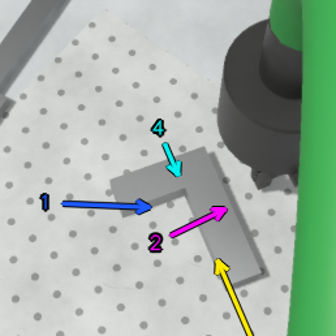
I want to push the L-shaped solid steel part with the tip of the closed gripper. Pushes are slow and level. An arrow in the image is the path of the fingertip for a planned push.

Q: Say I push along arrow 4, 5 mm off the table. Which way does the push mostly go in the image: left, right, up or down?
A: down

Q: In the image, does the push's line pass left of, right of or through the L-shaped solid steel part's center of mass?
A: Through it

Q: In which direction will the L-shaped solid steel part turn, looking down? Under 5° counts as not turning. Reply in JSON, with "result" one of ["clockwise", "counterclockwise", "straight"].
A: {"result": "straight"}
